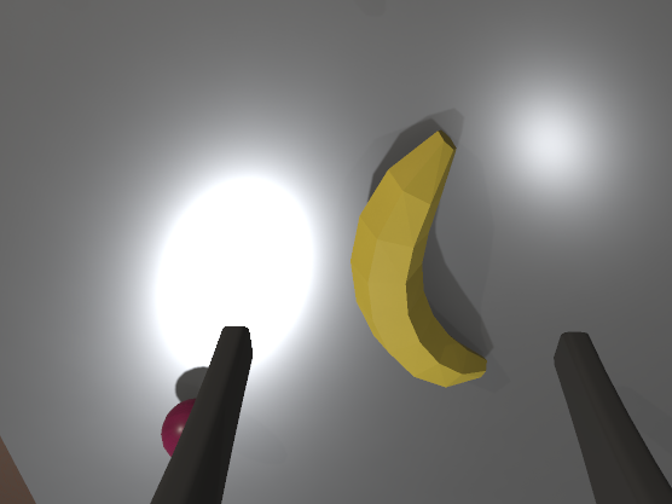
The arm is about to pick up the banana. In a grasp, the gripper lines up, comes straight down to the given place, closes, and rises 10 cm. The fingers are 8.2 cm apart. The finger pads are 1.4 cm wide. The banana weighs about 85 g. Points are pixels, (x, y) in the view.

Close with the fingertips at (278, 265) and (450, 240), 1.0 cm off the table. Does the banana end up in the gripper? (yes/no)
yes
